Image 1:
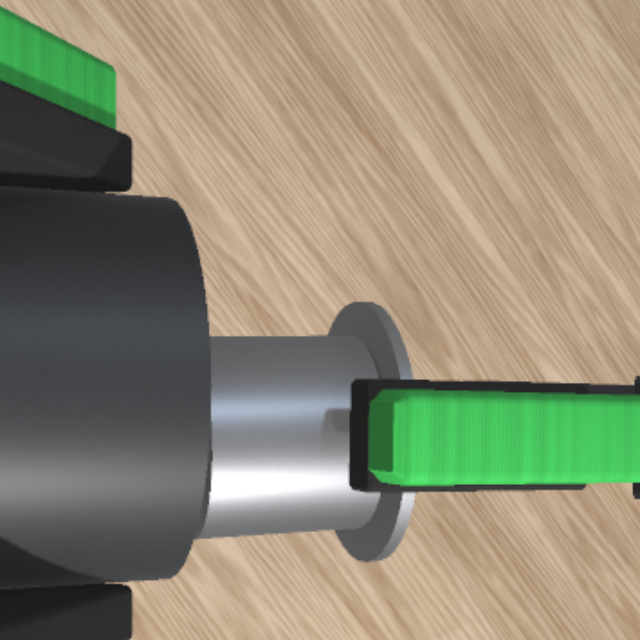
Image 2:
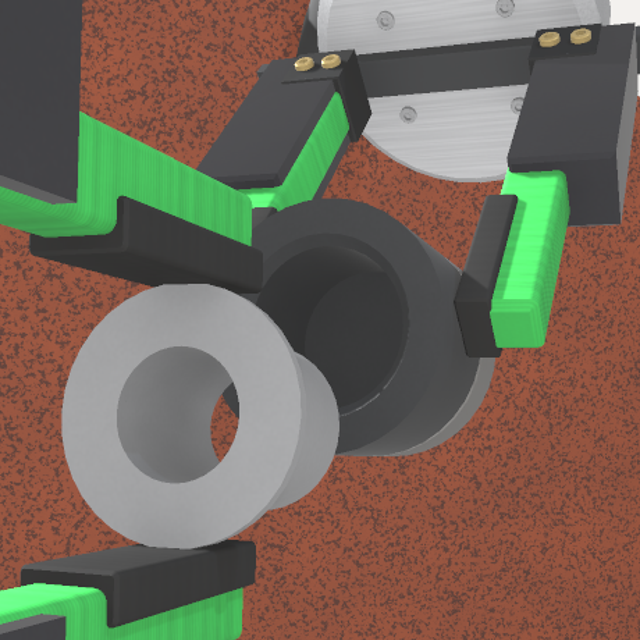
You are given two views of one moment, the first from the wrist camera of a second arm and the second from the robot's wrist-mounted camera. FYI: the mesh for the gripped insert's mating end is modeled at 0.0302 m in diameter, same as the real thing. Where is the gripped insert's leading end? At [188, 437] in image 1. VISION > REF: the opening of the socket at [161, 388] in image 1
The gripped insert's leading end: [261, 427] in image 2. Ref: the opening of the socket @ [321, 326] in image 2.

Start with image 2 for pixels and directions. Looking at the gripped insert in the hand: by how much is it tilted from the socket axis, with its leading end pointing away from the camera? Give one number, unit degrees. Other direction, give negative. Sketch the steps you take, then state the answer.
If it were straight, the gripped insert would be seen about 28° from end-on
It's seen about 27° from end-on
Its tail end leans 28 - 27 = 1° toward the camera, so its leading end points away from the camera
Answer: +1
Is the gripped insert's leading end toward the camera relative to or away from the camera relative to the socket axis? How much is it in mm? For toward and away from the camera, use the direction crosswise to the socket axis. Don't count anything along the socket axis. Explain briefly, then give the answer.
Image 2: leading end at [261, 427], socket at [321, 326]
Image 1: leading end at [188, 437], socket at [161, 388]
Let g be the gap along the axis, d the offset away from image 2's camera, and s the offset downward in image 2
s ≈ 20.8 mm
In image 2 it looks 4.2 mm out along the axis: 0.43 g + 0.89 d - 0.13 s = 4.2
In image 1 it looks 4.0 mm out along the axis: 0.97 g + 0.04 d - 0.22 s = 4.0
Solving: g = 8.7 mm, d = 3.6 mm
Answer: Away, 3.6 mm
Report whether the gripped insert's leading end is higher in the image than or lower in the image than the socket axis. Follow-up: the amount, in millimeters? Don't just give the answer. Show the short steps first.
Leading end at [261, 427], socket at [321, 326]
Gap along the axis ≈ 8.7 mm
Pushed straight in, it lands at [283, 429]
Its miss has a component of 108.7 px down in the image
Scale that way ≈ 5.23 px/mm
Offset = 108.7 / 5.23 = 20.8 mm
Answer: Lower, 20.8 mm
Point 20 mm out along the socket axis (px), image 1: [305, 389]
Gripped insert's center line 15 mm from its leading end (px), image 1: [284, 434]
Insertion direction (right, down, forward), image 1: [-0.92, 0.00, -0.39]
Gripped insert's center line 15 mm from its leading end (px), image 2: [221, 421]
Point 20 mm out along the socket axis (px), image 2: [272, 308]
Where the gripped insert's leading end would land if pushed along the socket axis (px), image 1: [130, 438]
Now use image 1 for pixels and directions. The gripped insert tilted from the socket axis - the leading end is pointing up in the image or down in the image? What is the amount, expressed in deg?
Down, 1 degree
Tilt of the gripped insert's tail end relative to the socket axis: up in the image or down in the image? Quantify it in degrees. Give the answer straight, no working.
Up, 1 degree
